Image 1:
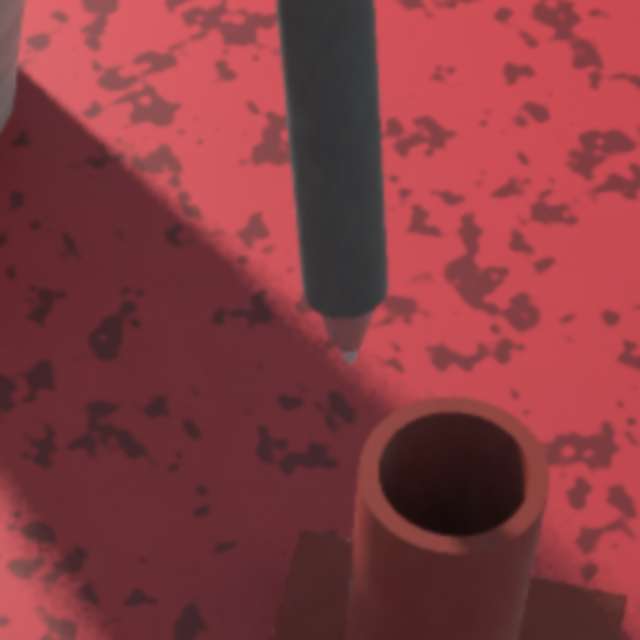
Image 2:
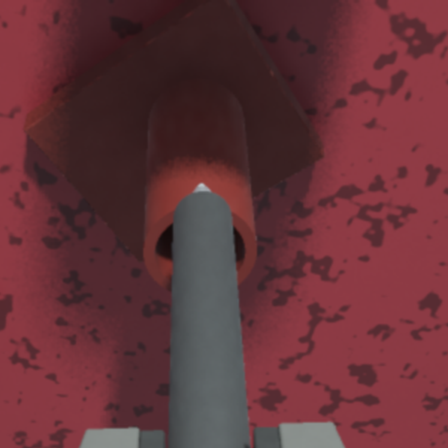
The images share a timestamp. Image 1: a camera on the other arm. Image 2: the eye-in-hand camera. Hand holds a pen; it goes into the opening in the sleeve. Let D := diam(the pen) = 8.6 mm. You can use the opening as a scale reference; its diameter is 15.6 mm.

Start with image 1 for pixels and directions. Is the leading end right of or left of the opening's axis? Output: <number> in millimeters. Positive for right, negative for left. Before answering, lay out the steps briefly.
Leading end at (350, 360), opening at (454, 473)
Gap along the axis ≈ 3.8 mm
Pushed straight in, it lands at (349, 383)
Its miss has a component of 113.9 px left
Scale that way ≈ 9.66 px/mm
Offset = 113.9 / 9.66 = 11.8 mm
So: -11.8
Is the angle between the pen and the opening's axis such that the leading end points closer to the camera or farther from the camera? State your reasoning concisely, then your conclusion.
Leading end at (350, 360)
30 mm back along its center line: (335, 139)
If it were straight, that would be at (364, 158)
The difference has a component of 18.2 px farther from the camera
At about 8.15 px/mm, that's 18.2 / 8.15 = 2.2 mm
Its rear end leans asin(2.2 / 30) = 4° that way, so its leading end points closer to the camera
So: Closer
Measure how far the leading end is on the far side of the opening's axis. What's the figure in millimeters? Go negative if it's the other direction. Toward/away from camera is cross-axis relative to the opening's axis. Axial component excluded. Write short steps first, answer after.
Image 1: leading end at (350, 360), opening at (454, 473)
Image 2: leading end at (201, 186), opening at (200, 253)
Let g be the gap along the axis, d the offset away from image 1's camera, and s the offset to the right in image 1
s ≈ -11.8 mm
In image 1 it looks 10.0 mm out along the axis: 0.58 g + 0.81 d + 0.04 s = 10.0
In image 2 it looks -10.3 mm out along the axis: 0.59 g - 0.5 d + 0.63 s = -10.3
Solving: g = 3.8 mm, d = 10.2 mm
So: 10.2
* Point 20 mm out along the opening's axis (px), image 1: (471, 351)
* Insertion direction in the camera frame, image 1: [0.00, 0.49, 0.87]
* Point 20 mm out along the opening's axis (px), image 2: (202, 330)
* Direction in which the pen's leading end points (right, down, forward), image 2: [0.03, -0.66, 0.75]
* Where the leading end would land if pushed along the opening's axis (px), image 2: (201, 172)
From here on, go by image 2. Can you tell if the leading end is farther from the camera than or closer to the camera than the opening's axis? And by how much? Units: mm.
15.5 mm closer
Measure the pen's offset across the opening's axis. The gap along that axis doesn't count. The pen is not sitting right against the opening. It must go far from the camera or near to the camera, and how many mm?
Far from the camera, by 15.5 mm.
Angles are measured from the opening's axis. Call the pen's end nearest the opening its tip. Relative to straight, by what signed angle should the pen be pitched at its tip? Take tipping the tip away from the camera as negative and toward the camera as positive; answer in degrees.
+7°
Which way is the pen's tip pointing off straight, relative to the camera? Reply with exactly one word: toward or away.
away
